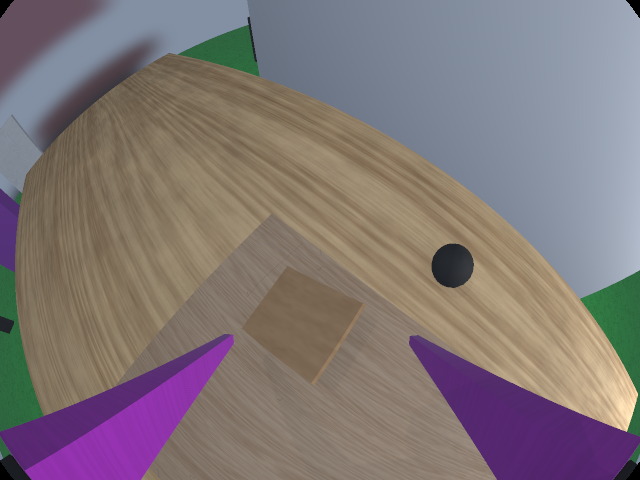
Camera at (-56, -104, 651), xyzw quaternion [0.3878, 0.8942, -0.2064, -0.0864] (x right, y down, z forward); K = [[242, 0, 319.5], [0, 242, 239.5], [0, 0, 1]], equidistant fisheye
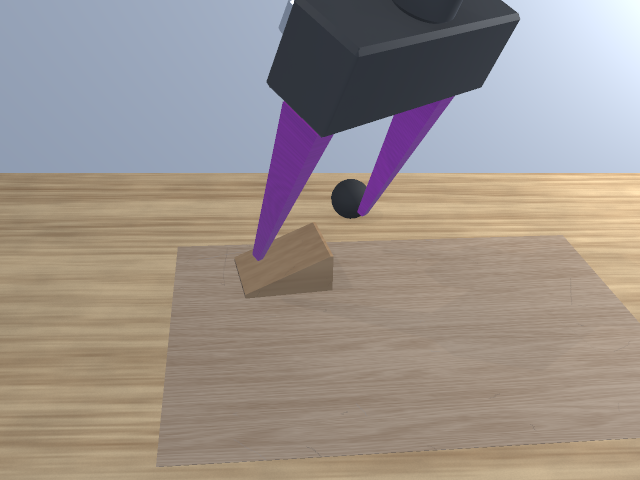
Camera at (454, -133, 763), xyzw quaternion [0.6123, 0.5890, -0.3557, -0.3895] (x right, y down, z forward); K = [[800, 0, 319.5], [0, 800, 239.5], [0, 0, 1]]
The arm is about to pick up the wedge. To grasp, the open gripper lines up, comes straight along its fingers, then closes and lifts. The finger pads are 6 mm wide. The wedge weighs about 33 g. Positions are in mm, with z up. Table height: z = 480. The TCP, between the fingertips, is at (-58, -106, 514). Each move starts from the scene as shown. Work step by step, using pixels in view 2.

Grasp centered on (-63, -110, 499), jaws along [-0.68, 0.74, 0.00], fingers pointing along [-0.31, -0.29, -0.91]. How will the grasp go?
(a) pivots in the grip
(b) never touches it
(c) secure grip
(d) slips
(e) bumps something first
Open fingertips: (253, 272) and (352, 229)
Their height above the table: 19 mm
Way in: clear.
The fingers overlap it by 10 mm from their tips.
They meet a corner or a slope.
That's too steep for friction to hold.
Answer: d

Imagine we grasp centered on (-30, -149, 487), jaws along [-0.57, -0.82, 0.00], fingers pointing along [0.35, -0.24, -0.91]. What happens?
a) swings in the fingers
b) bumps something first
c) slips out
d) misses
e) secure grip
Open fingertips: (195, 268) and (313, 309)
Their height above the table: 7 mm
Way in: clear.
The fingers overlap it by 3 mm from their tips.
They meet a corner or a slope.
That's too steep for friction to hold.
Answer: c
